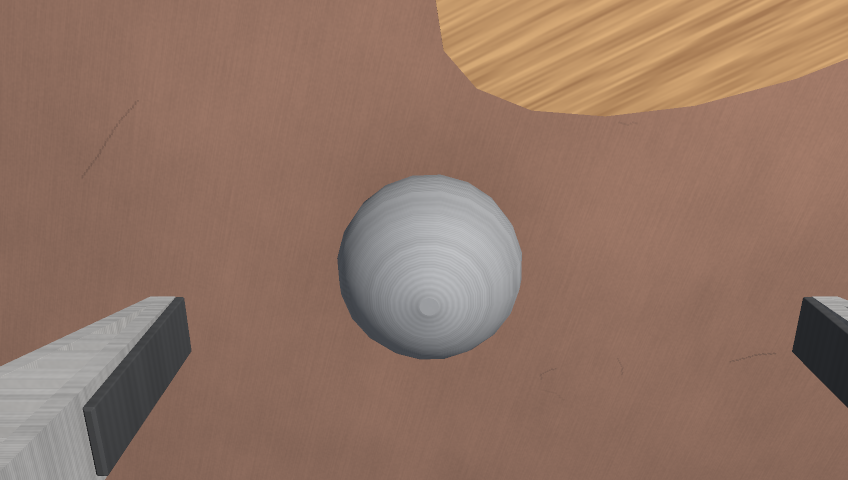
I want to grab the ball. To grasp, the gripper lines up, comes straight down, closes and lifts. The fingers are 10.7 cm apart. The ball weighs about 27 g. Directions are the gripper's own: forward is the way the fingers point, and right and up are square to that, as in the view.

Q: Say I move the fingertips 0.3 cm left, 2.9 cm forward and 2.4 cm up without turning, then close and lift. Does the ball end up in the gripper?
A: No.
